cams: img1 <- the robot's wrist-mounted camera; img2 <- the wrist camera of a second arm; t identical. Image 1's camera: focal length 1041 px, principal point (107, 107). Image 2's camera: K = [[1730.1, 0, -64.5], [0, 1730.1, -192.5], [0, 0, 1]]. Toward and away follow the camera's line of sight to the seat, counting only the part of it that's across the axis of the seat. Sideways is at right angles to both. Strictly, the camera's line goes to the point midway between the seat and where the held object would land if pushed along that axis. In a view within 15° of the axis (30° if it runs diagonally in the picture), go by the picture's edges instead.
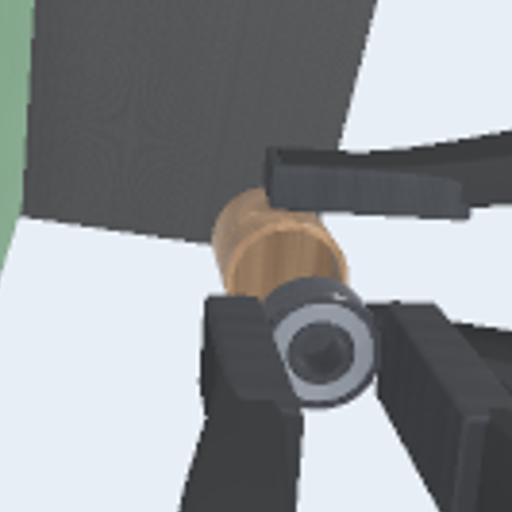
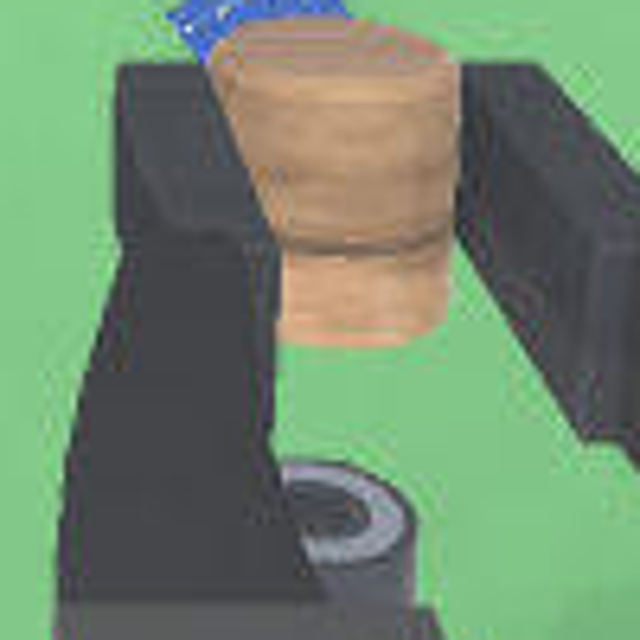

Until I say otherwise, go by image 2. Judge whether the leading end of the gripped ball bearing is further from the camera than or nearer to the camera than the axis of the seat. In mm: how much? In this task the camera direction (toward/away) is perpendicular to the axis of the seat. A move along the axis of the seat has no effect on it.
0.0 mm
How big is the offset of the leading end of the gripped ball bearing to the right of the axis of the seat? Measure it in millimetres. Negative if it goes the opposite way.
0.0
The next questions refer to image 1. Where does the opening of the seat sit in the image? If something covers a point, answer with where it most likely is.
(287, 281)
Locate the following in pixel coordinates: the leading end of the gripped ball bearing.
(311, 332)
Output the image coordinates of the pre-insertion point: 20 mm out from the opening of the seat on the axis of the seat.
(309, 327)
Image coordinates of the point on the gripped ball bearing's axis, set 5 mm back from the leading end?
(317, 345)
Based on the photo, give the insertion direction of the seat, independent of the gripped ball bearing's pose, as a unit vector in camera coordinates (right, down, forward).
[-0.01, -0.21, 0.98]
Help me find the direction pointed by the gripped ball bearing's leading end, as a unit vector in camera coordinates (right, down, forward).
[-0.01, -0.21, 0.98]
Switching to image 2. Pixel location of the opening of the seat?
(324, 294)
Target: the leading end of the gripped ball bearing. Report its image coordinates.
(315, 510)
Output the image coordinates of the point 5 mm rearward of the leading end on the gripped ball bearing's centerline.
(313, 558)
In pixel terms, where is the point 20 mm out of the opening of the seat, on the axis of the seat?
(316, 492)
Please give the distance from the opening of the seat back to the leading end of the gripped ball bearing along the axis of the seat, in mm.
21.8 mm
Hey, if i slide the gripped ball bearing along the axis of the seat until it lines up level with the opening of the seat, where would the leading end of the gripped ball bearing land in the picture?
(324, 294)
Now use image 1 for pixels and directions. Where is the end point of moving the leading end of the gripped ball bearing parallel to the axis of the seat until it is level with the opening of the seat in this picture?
(287, 281)
